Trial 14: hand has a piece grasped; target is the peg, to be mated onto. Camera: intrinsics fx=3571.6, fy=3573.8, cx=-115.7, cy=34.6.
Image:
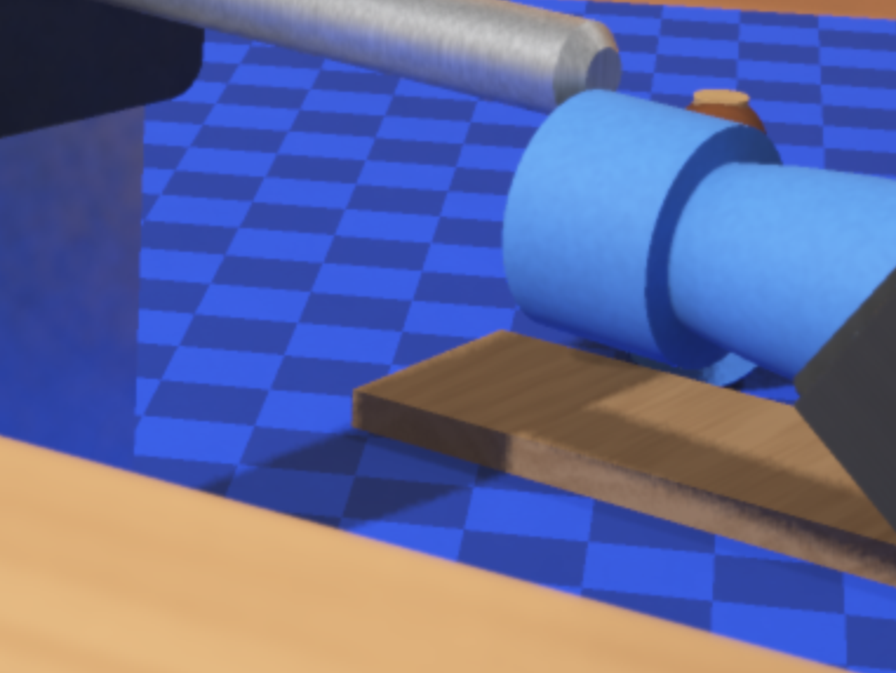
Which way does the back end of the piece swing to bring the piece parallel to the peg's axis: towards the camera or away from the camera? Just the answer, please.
Towards
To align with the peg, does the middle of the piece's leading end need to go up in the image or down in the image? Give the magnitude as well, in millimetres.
Up, 10 mm
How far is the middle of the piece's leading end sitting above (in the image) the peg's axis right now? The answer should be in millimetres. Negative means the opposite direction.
-10
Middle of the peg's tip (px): (603, 75)
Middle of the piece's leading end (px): (573, 207)
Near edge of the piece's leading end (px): (506, 192)
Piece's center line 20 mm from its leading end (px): (816, 275)
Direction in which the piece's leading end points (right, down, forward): [-0.69, -0.20, 0.70]
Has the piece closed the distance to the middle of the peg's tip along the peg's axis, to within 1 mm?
Yes
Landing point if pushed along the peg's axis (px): (568, 206)
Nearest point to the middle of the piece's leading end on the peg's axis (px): (609, 77)
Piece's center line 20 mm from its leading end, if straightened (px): (810, 272)
